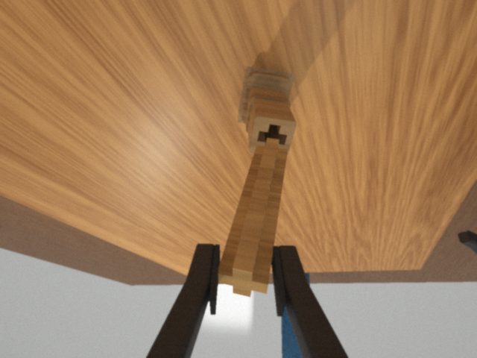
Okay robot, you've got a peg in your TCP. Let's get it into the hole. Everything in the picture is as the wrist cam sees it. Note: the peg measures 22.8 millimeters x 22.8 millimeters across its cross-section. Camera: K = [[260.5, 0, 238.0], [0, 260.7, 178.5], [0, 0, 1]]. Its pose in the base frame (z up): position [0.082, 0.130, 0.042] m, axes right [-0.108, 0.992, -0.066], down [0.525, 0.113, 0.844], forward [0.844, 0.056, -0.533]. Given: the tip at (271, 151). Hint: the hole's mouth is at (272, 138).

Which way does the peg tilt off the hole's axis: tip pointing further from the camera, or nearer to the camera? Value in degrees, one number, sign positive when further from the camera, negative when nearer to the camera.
-3
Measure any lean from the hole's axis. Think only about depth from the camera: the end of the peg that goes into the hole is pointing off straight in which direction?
Toward the camera
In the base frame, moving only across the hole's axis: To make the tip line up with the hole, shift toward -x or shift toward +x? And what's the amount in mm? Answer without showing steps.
+x, 1 mm
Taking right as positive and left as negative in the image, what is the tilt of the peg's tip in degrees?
13°
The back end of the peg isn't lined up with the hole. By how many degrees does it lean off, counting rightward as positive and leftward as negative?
-13°
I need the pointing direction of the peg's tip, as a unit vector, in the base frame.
[0.26, 0.19, -0.95]
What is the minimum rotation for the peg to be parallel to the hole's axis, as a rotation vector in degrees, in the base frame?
[-11, -7, -4]
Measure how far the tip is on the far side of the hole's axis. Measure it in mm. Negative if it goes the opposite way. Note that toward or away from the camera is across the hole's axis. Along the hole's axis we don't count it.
-3
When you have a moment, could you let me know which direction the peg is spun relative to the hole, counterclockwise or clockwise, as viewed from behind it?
Counterclockwise
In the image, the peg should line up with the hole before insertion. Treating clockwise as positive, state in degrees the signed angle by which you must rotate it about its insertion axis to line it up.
+7°
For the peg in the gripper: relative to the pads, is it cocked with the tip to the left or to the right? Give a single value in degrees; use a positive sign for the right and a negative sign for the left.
12
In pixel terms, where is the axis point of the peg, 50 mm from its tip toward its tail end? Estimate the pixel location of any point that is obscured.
(260, 199)
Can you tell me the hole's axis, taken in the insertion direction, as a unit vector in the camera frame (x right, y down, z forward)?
[0.01, -0.57, 0.82]
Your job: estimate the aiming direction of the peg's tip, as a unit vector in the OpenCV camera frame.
[0.22, -0.64, 0.74]
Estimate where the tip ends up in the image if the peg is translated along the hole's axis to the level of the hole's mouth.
(268, 135)
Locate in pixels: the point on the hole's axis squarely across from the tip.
(275, 154)
